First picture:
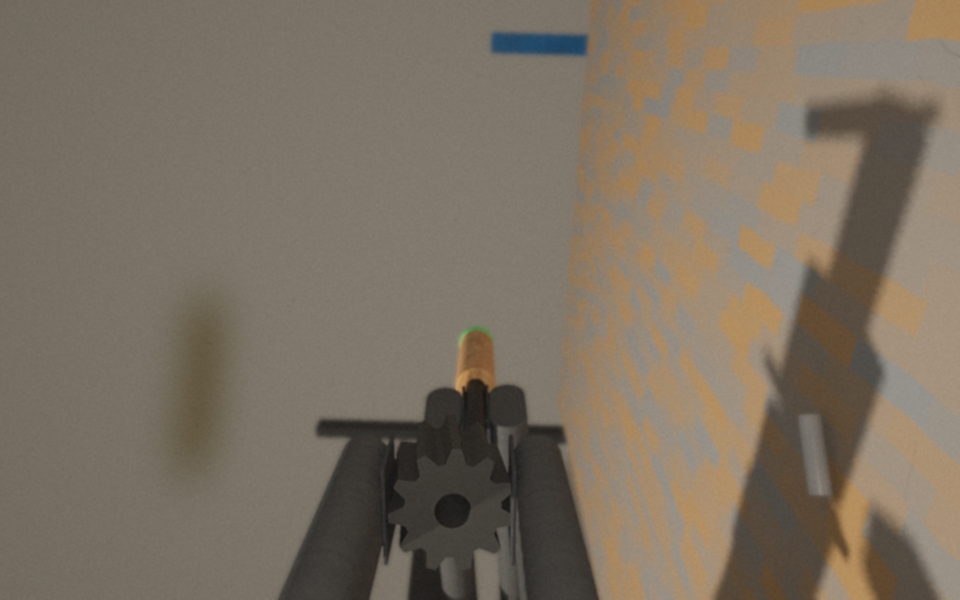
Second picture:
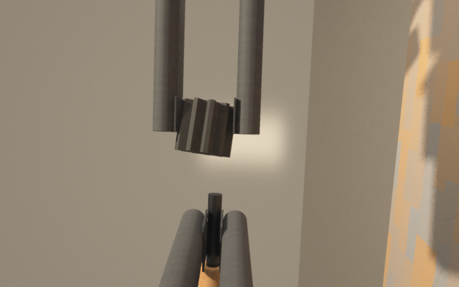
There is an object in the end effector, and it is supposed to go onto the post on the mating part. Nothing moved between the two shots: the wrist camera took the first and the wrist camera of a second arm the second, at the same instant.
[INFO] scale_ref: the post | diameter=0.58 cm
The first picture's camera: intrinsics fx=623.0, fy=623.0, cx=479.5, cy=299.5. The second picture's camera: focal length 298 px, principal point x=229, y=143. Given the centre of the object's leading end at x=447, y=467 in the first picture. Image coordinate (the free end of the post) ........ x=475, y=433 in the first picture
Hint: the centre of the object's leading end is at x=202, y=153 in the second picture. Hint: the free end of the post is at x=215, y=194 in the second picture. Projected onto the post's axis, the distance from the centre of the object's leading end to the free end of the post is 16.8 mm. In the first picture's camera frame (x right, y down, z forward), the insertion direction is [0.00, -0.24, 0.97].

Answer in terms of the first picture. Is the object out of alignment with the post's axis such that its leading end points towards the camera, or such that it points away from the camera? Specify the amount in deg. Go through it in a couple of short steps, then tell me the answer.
Leading end at x=447, y=467
20 mm back along its center line: x=452, y=509
If it were straight, that would be at x=441, y=521
The difference has a component of 11.8 px towards the camera
At about 4.8 px/mm, that's 11.8 / 4.8 = 2.5 mm
Its rear end leans asin(2.5 / 20) = 7° that way, so its leading end points away from the camera
Answer: 7° away

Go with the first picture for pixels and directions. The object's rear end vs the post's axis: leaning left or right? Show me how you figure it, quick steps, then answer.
Leading end at x=447, y=467
20 mm back along its center line: x=452, y=509
If it were straight, that would be at x=441, y=521
The difference has a component of 10.1 px right
At about 5.41 px/mm, that's 10.1 / 5.41 = 1.9 mm
Its rear end leans asin(1.9 / 20) = 5° that way, so its leading end points left
Answer: right
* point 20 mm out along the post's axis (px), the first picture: x=474, y=476
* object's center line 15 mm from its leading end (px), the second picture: x=207, y=118
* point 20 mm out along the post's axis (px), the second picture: x=216, y=146
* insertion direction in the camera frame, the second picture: [-0.03, 1.00, 0.02]
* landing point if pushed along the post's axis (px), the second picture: x=201, y=193
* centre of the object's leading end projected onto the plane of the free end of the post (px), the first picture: x=450, y=432

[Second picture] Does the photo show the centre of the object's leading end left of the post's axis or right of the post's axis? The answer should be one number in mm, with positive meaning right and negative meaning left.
-5.8

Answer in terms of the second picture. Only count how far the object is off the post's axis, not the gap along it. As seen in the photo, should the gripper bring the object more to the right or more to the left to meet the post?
It should bring it more to the right.
